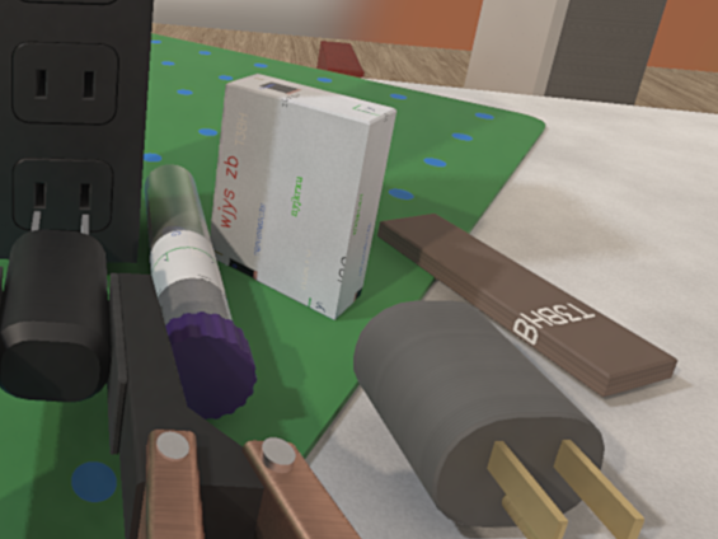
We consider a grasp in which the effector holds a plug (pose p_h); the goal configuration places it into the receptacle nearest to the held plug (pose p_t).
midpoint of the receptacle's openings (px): [62, 195]
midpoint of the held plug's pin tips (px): [60, 223]
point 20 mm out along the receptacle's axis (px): [59, 232]
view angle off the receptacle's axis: 27°
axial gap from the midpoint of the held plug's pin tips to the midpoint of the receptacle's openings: 12 mm
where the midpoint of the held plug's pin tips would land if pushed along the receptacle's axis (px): [62, 202]
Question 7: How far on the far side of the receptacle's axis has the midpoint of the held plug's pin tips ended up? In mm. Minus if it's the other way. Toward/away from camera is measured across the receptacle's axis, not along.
2
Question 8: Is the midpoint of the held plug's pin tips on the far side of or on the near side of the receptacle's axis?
far side
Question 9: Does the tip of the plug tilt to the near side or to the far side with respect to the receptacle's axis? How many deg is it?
0°
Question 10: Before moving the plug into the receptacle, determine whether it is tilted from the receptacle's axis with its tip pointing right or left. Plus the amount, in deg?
0°
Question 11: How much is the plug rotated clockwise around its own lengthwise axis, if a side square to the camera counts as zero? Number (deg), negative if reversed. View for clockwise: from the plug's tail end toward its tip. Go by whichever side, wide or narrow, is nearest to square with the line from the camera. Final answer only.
0
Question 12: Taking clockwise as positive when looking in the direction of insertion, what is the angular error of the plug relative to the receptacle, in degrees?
3°
